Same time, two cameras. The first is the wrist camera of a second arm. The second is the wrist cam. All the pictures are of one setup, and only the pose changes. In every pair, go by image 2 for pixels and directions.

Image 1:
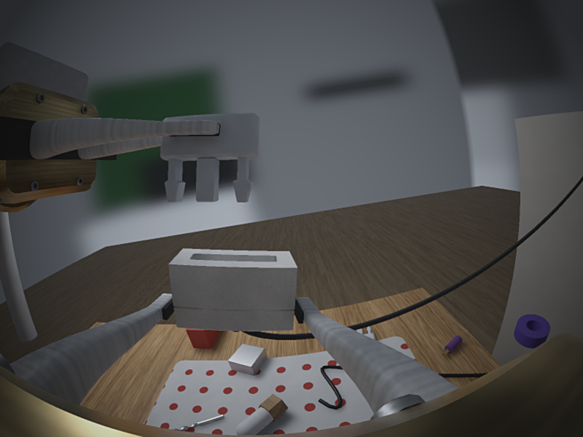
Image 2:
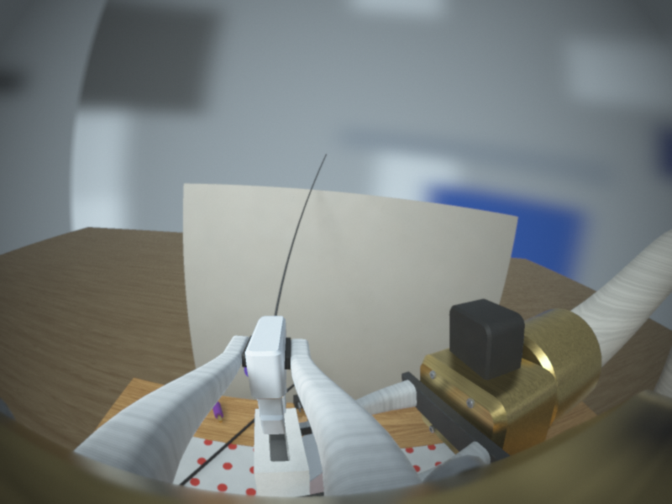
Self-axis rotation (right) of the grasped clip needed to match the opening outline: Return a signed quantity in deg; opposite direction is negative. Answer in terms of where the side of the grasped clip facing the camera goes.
5
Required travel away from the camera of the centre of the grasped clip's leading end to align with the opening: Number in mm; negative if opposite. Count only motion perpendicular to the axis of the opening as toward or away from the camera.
10.1
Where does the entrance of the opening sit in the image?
(277, 436)
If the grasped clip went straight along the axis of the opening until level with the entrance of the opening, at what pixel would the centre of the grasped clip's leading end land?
(279, 450)

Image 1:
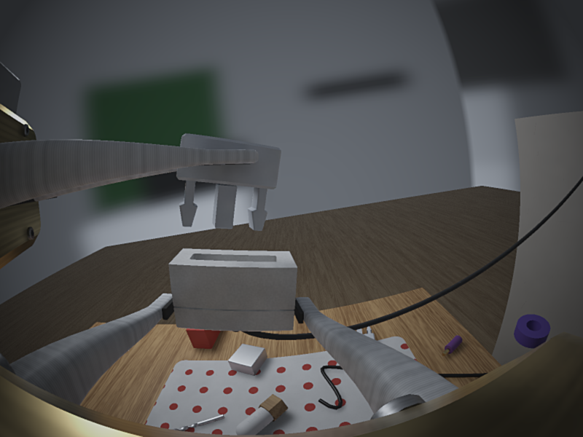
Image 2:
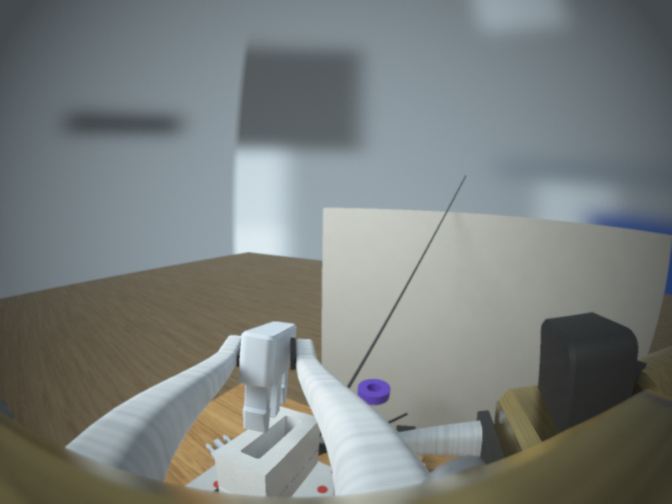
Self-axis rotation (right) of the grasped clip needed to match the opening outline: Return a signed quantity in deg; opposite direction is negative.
-17
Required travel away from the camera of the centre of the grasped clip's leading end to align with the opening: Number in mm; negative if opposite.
3.8
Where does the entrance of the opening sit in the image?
(273, 434)
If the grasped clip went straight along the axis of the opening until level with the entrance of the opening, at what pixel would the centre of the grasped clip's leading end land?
(267, 439)

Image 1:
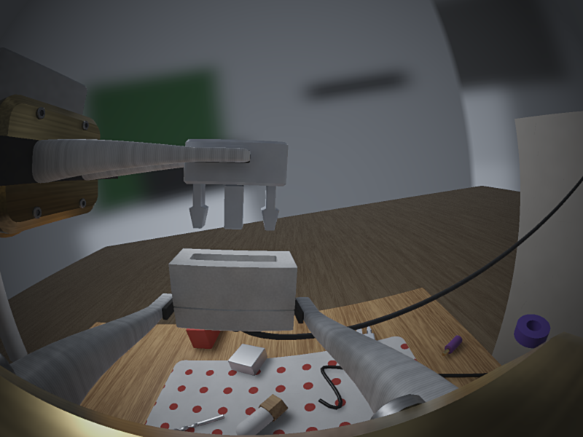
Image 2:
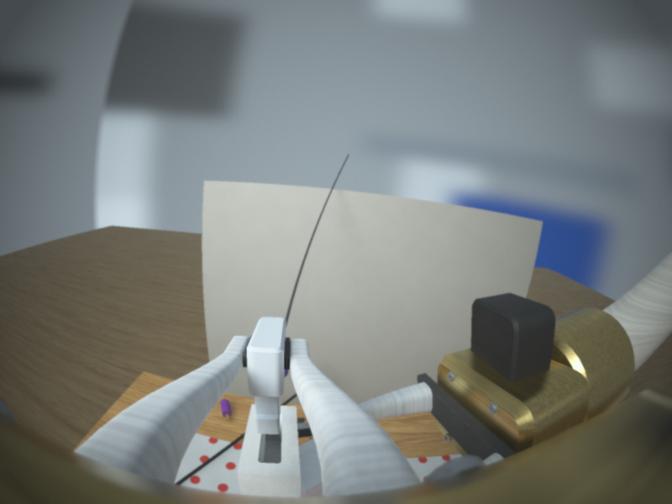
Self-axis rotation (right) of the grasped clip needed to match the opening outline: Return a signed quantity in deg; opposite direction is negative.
0
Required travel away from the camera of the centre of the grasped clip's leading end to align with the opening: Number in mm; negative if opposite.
0.0
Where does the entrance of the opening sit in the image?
(271, 435)
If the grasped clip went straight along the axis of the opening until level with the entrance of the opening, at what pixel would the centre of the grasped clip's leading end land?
(271, 435)
